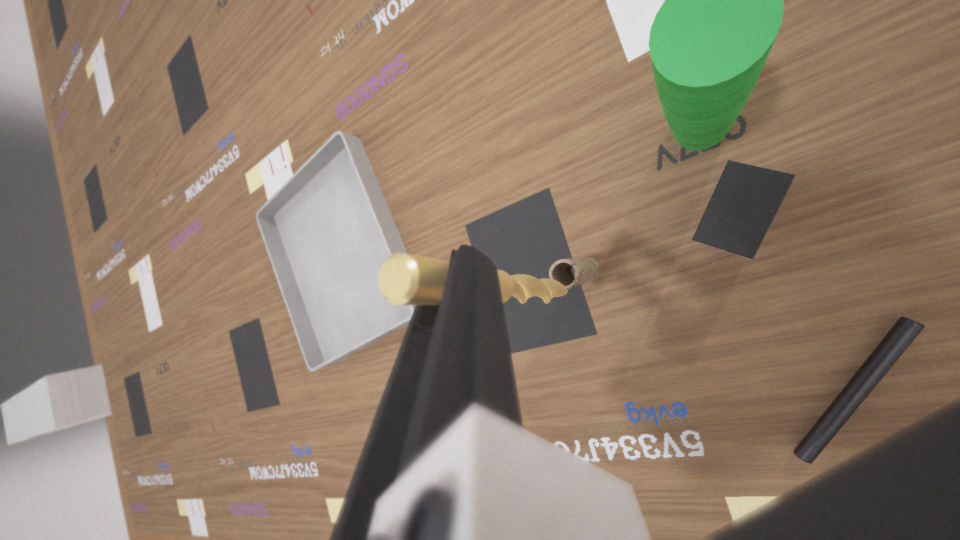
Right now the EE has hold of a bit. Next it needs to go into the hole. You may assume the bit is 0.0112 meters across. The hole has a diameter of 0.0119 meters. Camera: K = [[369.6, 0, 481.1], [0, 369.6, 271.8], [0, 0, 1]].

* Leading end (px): (556, 291)
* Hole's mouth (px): (563, 274)
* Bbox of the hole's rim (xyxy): [551, 262, 575, 286]
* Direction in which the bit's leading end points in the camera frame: [0.48, 0.07, 0.87]
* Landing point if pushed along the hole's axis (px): (563, 289)
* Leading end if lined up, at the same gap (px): (556, 276)
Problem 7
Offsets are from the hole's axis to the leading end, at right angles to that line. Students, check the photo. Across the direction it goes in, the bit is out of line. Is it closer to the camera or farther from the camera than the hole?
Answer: Farther
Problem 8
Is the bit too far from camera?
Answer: Yes
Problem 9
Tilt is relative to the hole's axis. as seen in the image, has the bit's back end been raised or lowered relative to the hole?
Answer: it's been raised.
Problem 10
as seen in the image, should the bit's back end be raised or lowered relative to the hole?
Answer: it should be lowered.
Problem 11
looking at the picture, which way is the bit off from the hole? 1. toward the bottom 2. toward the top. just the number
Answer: 1
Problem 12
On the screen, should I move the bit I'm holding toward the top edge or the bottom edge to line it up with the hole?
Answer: top
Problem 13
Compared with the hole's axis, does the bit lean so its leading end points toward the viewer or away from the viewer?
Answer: Away
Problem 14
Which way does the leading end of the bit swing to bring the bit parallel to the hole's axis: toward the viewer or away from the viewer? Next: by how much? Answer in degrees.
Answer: 3° toward
